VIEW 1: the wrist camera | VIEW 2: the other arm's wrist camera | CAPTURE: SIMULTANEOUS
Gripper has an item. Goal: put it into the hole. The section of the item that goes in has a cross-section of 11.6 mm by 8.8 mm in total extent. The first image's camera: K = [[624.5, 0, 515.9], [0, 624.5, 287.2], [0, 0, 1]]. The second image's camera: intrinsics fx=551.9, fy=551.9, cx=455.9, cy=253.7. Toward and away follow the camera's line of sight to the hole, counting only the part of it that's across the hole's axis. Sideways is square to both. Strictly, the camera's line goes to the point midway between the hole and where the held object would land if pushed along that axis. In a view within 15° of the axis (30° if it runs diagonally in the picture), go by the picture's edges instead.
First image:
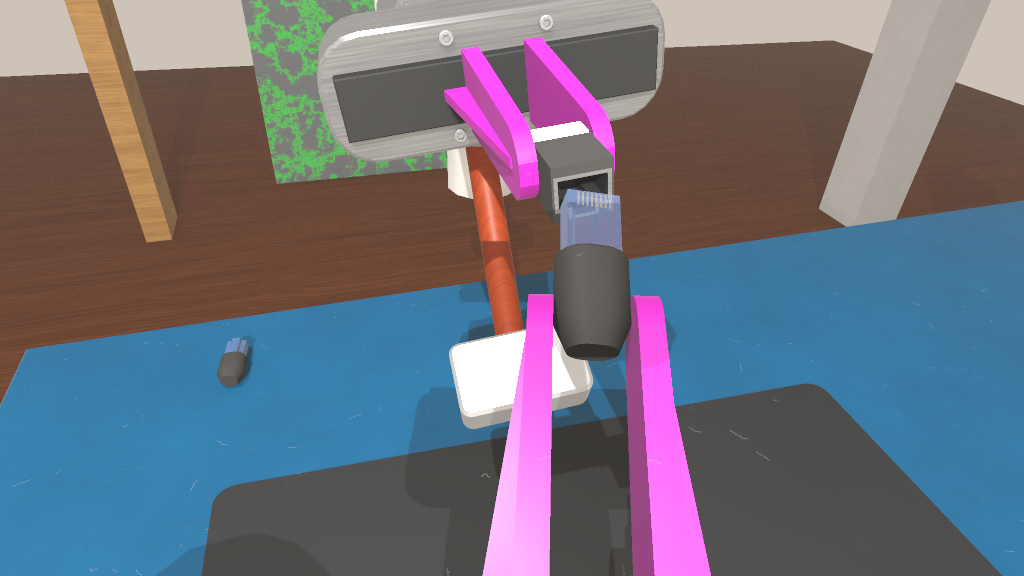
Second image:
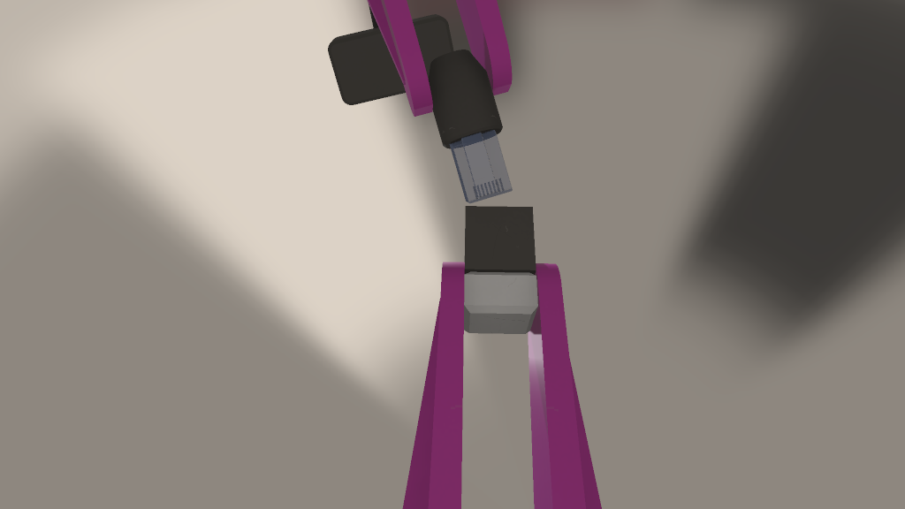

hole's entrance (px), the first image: (583, 191)
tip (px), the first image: (589, 200)
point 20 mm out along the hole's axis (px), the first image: (613, 231)
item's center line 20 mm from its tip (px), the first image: (591, 280)
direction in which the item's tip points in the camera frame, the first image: [0.04, -0.88, 0.47]
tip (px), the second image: (489, 196)
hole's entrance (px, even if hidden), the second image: (497, 223)
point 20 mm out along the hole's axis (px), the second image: (495, 156)
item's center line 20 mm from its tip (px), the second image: (467, 119)
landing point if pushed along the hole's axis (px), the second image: (490, 228)
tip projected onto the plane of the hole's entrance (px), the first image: (576, 182)

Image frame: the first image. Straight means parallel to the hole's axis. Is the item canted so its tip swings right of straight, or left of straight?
Right

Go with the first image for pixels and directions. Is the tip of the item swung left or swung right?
It's swung right.

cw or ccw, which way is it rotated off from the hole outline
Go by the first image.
cw

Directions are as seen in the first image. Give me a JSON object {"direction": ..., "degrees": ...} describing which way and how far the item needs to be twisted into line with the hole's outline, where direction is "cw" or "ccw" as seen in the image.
{"direction": "ccw", "degrees": 12}

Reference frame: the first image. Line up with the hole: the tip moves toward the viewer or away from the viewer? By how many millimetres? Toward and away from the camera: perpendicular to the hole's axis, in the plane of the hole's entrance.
2.9 mm away

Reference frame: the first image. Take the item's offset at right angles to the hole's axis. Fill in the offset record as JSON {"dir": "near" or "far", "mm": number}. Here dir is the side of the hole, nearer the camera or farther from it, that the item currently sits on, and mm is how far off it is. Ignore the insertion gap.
{"dir": "near", "mm": 2.9}

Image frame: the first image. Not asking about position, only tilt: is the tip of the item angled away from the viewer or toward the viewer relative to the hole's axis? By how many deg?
15° toward

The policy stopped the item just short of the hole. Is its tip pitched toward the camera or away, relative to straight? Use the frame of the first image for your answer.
Its tip is pitched toward the camera.
